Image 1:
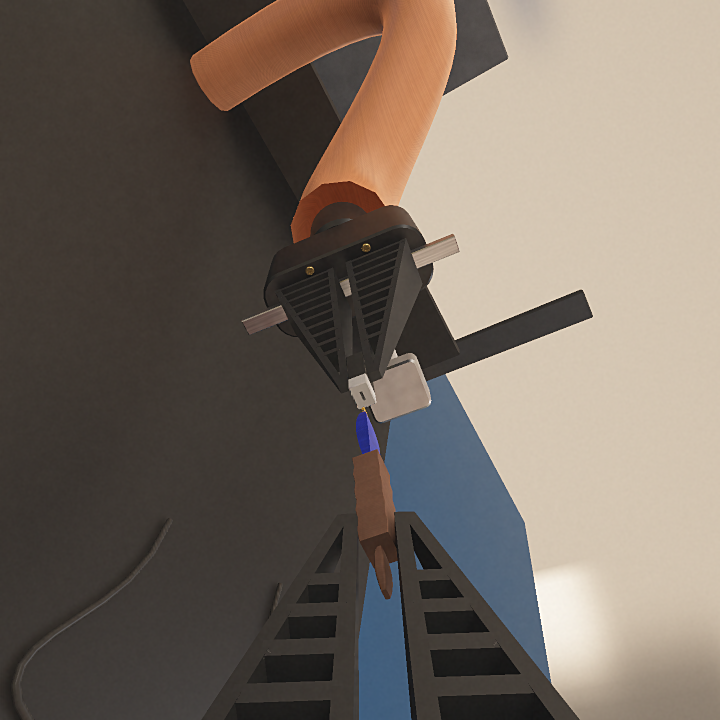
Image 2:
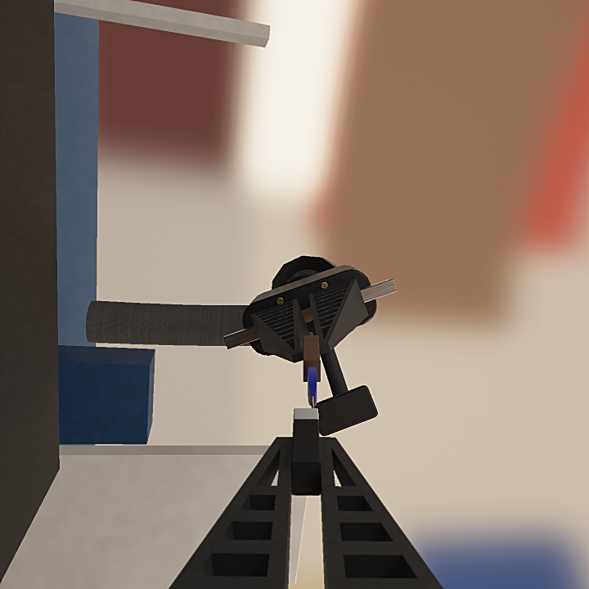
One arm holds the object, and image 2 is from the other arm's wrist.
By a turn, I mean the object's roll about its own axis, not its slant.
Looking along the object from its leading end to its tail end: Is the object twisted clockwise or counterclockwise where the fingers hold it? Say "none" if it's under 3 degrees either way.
Clockwise
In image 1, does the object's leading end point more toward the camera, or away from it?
Away
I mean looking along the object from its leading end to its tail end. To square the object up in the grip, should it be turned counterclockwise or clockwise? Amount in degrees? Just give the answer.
Counterclockwise, 19 degrees
